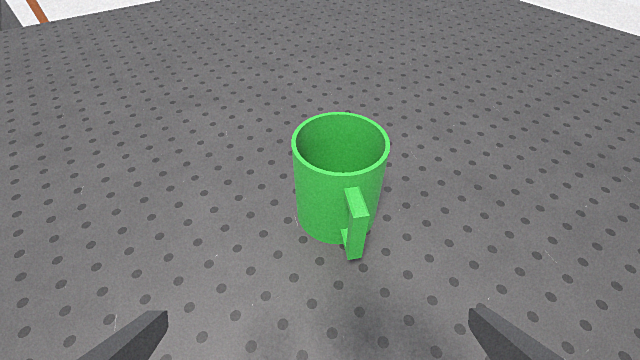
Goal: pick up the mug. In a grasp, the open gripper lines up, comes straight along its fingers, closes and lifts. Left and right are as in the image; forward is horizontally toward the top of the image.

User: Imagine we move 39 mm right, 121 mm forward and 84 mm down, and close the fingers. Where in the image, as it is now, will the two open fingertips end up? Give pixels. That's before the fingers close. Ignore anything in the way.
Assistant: (306, 197) and (432, 197)

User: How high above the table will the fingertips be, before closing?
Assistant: 70 mm

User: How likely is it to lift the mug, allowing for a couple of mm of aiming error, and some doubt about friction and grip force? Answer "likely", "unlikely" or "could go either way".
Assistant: likely

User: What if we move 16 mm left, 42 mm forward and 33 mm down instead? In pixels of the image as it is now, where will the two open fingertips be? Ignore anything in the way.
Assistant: (186, 255) and (385, 254)

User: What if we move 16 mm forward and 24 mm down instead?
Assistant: (201, 298) and (436, 297)

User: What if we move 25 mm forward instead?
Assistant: (189, 250) and (447, 248)

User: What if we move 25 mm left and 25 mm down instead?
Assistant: (125, 341) and (381, 339)
